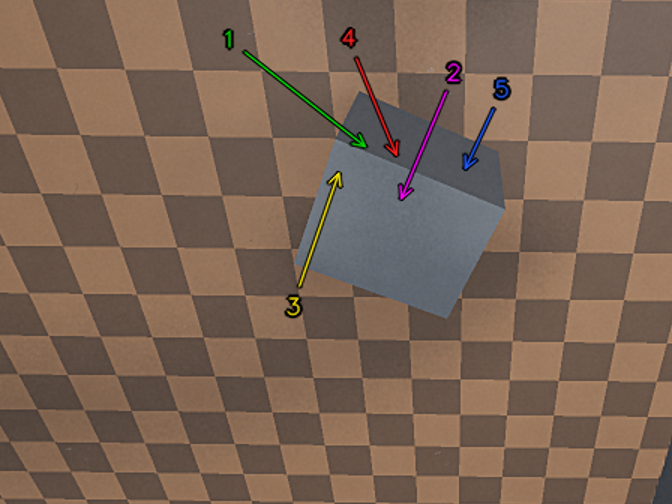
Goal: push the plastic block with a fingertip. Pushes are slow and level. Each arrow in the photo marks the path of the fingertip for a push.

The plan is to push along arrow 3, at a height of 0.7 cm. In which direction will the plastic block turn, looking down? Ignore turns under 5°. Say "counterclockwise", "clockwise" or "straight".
clockwise
